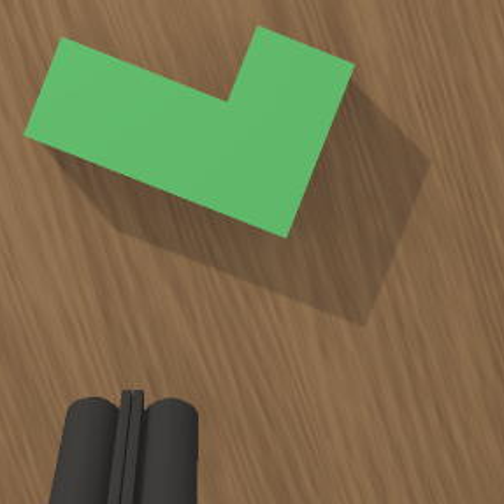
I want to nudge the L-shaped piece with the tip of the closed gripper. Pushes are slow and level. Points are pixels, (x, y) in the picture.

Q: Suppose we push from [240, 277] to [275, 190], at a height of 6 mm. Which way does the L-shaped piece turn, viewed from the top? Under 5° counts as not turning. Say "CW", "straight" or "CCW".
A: CCW
